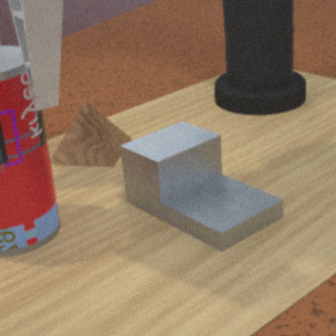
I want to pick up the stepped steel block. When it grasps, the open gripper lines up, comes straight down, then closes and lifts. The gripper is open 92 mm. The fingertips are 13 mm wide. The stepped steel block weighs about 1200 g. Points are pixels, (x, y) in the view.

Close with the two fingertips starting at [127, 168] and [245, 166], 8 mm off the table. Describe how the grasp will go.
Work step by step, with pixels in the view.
Way in: clear.
The fingers overlap it by 37 mm from their tips.
They meet a corner or a slope.
That's too steep for friction to hold.
Answer: It slips out as the fingers close.
